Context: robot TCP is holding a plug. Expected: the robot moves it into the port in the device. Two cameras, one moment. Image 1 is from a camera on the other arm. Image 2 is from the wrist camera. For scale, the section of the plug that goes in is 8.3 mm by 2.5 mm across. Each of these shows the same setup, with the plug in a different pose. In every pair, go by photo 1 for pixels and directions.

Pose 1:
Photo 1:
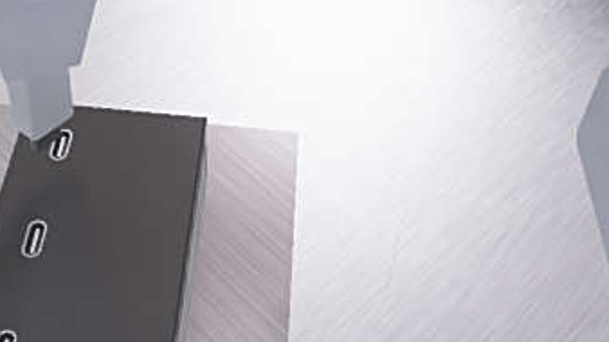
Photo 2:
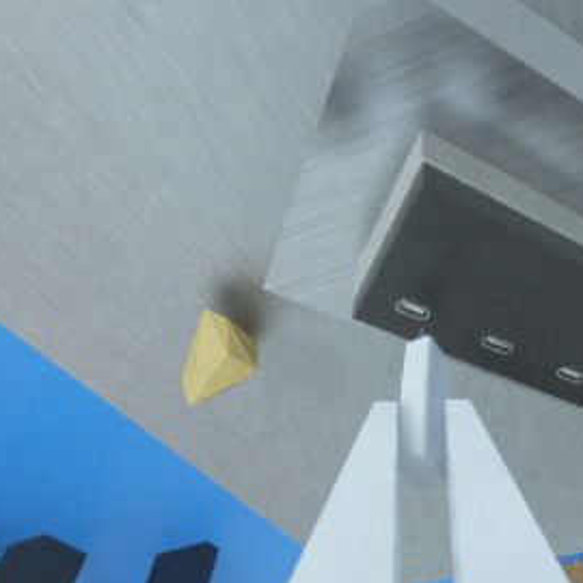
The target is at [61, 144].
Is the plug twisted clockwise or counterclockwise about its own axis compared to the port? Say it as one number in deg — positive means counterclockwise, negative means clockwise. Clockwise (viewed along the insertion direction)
-35

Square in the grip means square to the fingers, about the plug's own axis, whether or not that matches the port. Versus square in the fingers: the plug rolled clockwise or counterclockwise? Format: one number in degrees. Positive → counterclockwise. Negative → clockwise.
+27

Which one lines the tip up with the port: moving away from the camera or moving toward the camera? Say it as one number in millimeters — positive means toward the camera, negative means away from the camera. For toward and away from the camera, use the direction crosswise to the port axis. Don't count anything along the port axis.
-5.2

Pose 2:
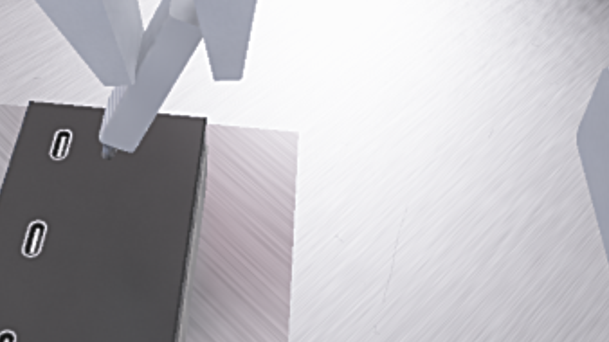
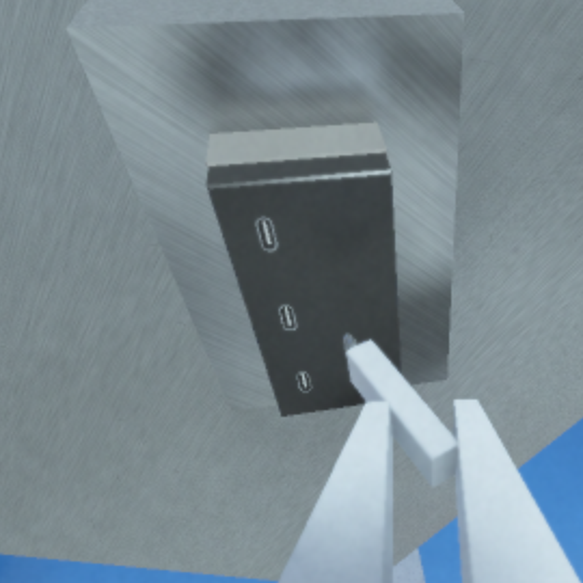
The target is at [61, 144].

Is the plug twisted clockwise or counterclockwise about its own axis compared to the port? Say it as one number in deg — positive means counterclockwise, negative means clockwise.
+1

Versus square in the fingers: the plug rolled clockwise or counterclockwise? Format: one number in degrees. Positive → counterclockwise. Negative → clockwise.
-1

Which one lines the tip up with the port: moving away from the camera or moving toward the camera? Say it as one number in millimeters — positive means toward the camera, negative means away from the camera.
-23.8

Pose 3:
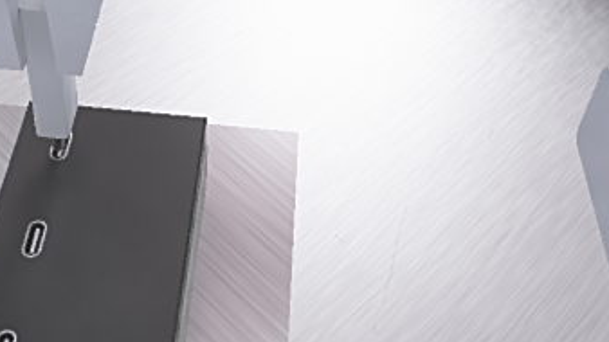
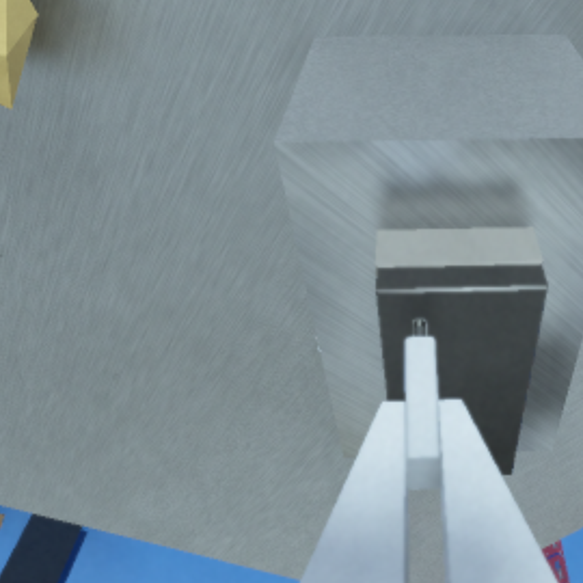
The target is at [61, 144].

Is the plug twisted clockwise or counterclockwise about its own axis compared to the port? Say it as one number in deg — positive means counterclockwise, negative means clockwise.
0

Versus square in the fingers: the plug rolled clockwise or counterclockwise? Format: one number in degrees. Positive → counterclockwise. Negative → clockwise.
0

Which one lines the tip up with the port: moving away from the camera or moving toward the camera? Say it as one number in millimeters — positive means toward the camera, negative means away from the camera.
0.0

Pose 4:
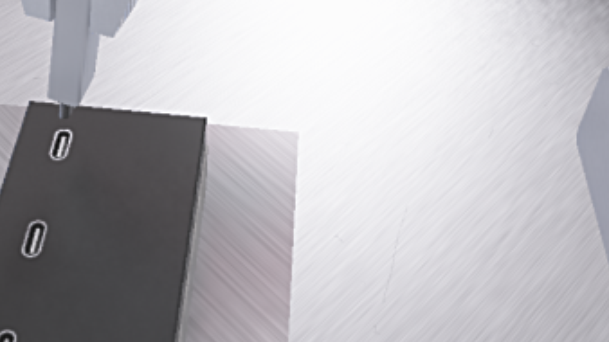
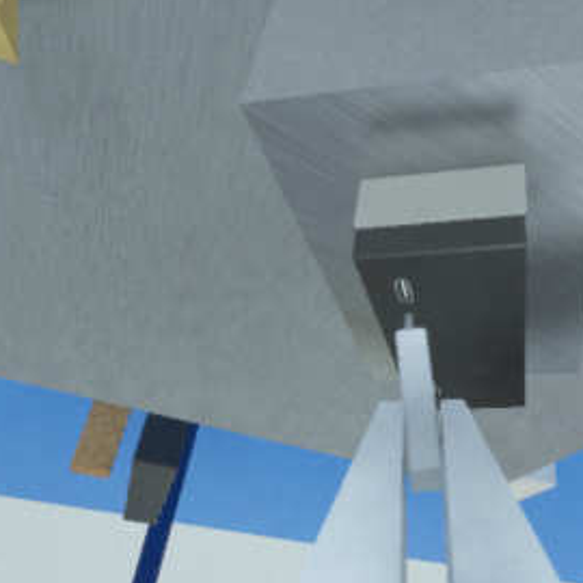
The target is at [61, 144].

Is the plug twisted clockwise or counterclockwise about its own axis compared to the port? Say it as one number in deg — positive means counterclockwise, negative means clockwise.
-8

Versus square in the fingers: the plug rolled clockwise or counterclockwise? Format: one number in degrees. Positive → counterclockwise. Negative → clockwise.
+1

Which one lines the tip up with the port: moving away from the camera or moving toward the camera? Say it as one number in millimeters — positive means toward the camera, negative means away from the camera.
+0.4

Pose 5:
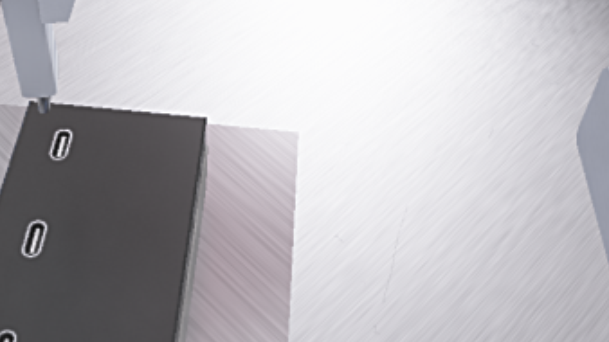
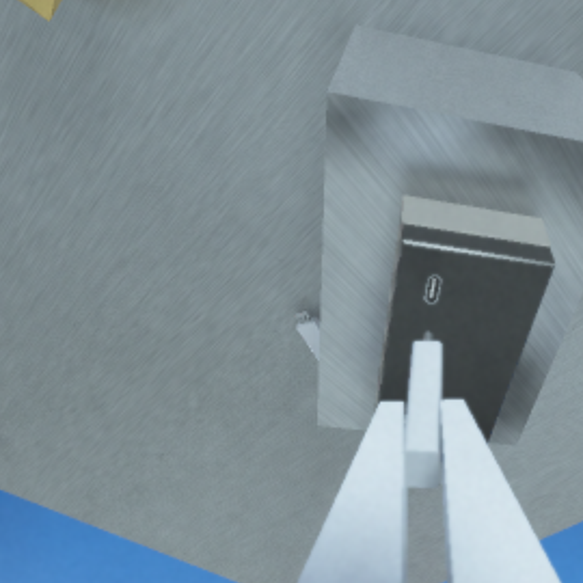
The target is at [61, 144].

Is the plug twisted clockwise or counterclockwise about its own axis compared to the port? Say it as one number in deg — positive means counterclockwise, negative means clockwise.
+10

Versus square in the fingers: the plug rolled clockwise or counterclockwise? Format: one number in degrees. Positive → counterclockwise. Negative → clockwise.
0

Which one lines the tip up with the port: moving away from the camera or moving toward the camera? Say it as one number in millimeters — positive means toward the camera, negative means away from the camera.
-4.5

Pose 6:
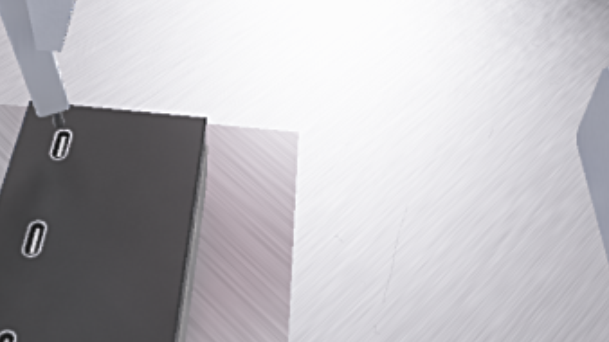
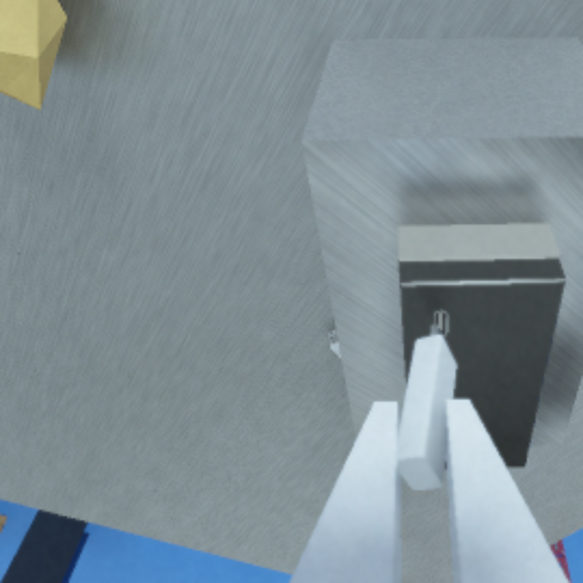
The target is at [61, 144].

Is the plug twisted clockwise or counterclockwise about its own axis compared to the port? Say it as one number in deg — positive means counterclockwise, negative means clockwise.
+22

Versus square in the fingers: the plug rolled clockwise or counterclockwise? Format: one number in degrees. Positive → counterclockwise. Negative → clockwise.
+22

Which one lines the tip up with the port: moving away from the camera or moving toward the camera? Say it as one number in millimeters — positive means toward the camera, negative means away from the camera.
+2.3
